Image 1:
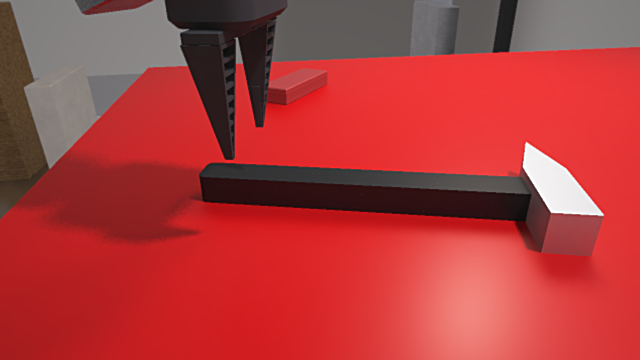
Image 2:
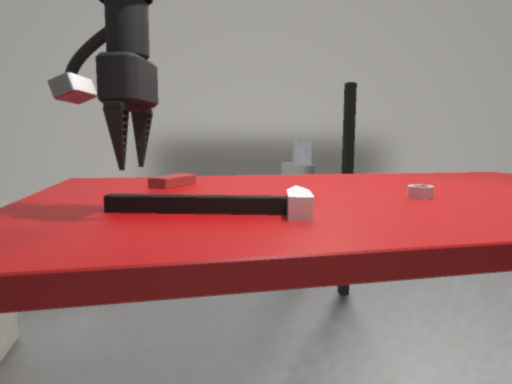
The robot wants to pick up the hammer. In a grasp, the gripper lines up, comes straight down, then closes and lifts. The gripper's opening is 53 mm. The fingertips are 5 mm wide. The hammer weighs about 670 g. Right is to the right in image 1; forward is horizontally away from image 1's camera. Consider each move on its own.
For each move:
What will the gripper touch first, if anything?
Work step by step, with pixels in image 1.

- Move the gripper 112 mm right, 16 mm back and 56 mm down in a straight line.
Path of the gripper's tip: (246, 141) to (415, 225)
Height above the table: 58 mm to 2 mm
After 83 mm, a finger hits the hammer at (366, 179).
Answer: The hammer

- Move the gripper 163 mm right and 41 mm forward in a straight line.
Path of the gripper's tip: (246, 141) to (474, 117)
Height above the table: 58 mm to 58 mm
Nothing is in the way.
Answer: Nothing

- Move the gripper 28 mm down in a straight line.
Path of the gripper's tip: (246, 141) to (249, 179)
Height above the table: 58 mm to 30 mm
Nothing is in the way.
Answer: Nothing
